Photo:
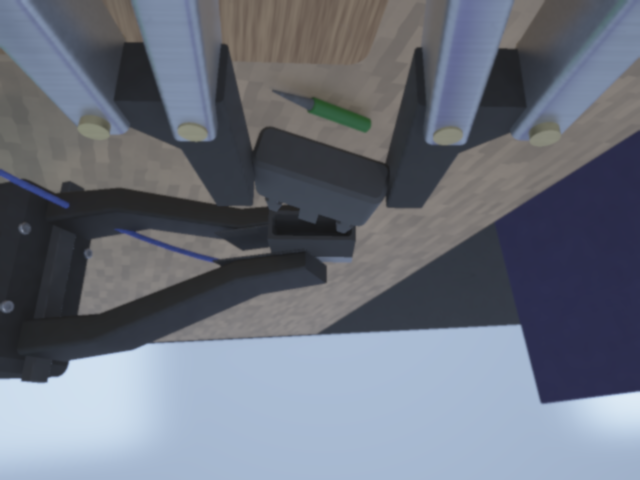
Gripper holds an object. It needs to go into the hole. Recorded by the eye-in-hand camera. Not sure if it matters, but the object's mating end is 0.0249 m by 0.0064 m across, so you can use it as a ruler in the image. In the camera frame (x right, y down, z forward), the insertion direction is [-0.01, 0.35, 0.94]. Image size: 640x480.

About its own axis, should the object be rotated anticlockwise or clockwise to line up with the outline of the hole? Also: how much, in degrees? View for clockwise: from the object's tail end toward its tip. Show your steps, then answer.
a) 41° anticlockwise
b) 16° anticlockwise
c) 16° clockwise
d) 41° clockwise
Across its tip, its midline runs from (272, 198) to (347, 222)
Matched to the hole, that would run from (270, 209) to (349, 212)
So it's rolled about 16° clockwise
So: b
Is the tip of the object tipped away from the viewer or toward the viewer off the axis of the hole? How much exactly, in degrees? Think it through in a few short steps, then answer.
If it were straight, the object would be seen about 24° from end-on
It's seen about 15° from end-on
Its tail end leans 24 - 15 = 9° toward the viewer, so its tip points away from the viewer
So: away, 9°
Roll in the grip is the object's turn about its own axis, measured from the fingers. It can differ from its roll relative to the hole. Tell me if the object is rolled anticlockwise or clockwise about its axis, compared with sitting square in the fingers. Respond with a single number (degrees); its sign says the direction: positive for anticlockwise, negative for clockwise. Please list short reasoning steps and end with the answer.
Across its tip, its midline runs from (272, 198) to (347, 222)
Square in the fingers, that would run from (270, 209) to (349, 212)
So it's rolled about 16° clockwise
So: -16
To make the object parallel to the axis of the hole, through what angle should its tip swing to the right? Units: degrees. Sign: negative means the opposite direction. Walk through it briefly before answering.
Tip at (310, 210)
30 mm back along its center line: (318, 177)
If it were straight, that would be at (308, 157)
The difference has a component of 9.8 px to the right
At about 4.45 px/mm, that's 9.8 / 4.45 = 2.2 mm
Its tail end leans asin(2.2 / 30) = 4° that way, so its tip points to the left
So: 4
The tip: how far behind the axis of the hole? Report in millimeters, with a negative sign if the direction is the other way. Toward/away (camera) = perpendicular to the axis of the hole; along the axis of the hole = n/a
-4.8
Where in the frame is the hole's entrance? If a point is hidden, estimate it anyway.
(312, 225)
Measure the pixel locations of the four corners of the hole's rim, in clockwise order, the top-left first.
(272, 214), (351, 215), (352, 236), (271, 235)
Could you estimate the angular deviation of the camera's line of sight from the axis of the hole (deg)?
22°
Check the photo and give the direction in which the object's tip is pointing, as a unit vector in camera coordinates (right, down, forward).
[-0.09, 0.19, 0.98]
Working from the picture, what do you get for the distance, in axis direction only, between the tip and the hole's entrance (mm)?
22.4 mm
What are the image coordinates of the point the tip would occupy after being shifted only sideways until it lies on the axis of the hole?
(311, 195)
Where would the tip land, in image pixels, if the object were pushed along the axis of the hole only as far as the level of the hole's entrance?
(310, 239)
